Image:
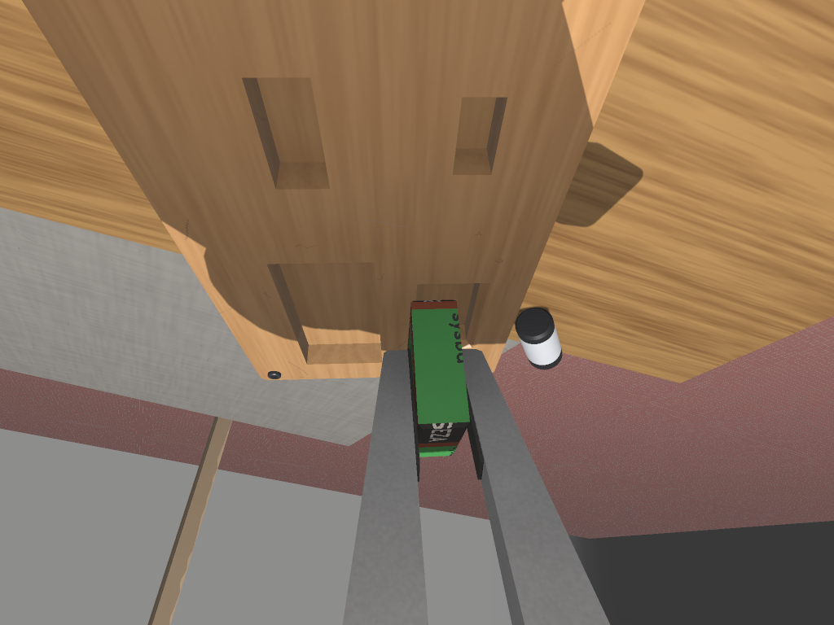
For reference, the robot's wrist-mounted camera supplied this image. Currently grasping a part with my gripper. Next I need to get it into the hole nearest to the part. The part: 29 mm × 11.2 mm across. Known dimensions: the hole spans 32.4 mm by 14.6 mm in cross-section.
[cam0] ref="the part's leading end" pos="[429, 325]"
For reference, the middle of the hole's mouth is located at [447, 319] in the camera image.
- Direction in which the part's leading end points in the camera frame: [-0.06, -0.87, 0.48]
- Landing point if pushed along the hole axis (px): [428, 311]

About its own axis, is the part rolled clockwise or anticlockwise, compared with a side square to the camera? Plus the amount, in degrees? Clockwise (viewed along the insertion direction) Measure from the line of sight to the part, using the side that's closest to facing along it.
6 degrees clockwise

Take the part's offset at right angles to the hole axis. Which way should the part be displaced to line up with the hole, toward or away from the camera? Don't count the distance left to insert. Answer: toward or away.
away

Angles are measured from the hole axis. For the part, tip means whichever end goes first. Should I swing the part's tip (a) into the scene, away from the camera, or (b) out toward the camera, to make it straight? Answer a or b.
a

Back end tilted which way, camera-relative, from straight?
Away from the camera.
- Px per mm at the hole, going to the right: 3.5
